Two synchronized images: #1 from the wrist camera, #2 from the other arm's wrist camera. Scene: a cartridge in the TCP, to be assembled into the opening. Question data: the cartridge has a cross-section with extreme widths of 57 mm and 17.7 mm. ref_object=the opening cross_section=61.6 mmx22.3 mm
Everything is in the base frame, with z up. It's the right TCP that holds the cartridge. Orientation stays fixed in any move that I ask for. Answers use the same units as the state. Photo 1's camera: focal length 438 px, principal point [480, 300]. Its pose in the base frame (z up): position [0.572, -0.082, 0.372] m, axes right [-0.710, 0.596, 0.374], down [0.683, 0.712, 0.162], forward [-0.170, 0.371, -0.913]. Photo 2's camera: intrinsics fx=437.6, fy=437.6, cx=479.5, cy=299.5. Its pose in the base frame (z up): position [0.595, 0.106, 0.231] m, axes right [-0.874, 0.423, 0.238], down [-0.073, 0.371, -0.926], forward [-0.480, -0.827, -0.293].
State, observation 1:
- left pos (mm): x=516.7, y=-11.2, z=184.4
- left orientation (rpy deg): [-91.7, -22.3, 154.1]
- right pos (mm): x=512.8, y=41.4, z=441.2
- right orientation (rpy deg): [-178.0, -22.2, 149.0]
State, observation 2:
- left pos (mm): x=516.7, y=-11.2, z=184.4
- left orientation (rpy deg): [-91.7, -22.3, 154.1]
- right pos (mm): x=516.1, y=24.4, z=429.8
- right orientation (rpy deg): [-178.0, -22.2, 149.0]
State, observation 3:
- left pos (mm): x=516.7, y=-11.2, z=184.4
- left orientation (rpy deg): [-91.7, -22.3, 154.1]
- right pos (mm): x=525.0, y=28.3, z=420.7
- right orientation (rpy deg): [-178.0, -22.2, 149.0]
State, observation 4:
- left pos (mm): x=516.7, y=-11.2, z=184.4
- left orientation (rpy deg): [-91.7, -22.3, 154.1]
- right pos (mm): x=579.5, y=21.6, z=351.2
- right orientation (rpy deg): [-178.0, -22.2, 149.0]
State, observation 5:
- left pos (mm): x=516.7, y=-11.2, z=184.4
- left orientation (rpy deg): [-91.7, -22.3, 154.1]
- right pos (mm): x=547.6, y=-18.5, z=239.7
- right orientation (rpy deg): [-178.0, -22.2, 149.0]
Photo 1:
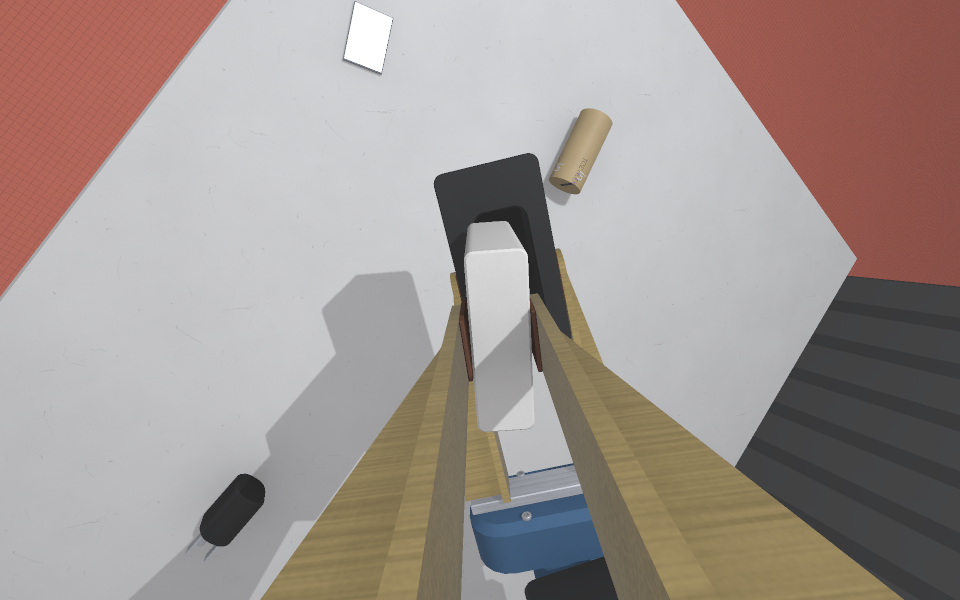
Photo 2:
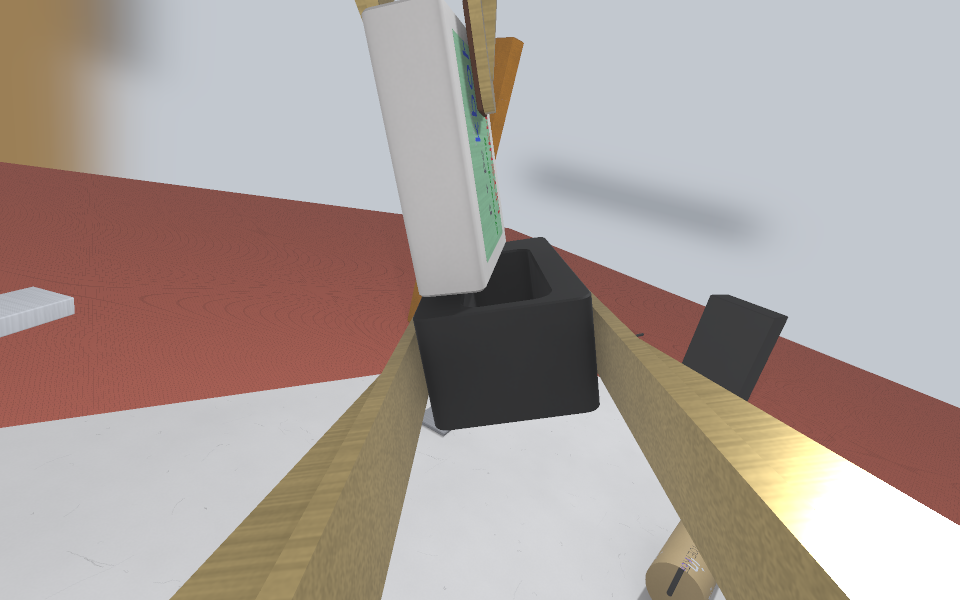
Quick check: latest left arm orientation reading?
[-91.7, -22.3, 154.1]
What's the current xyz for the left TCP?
x=516.7, y=-11.2, z=184.4
